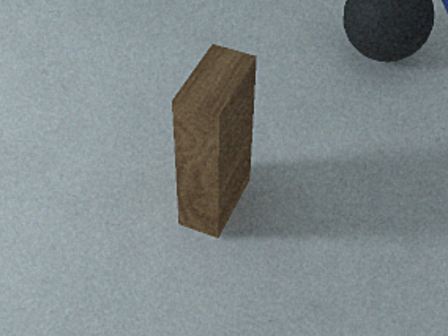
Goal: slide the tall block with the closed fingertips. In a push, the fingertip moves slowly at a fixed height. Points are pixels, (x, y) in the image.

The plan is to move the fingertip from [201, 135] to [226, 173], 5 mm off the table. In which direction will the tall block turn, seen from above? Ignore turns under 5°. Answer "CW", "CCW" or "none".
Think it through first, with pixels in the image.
In the image, it goes mostly down.
The center of mass is at [215, 145]. Projected to the push's height, it's at [215, 196].
The push's line passes right of the center of mass.
Pushing down, right of the center of mass, turns it clockwise.
Answer: CW
